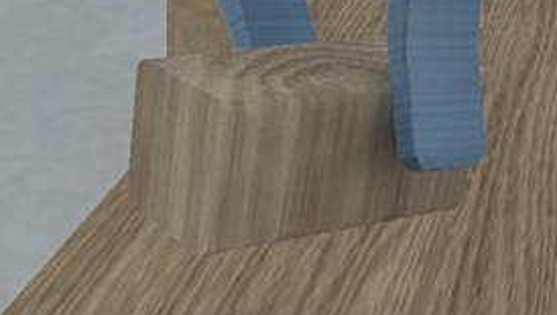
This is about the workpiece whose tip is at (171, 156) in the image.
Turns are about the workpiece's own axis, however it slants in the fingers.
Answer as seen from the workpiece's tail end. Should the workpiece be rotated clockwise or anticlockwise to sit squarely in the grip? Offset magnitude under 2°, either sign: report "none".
clockwise
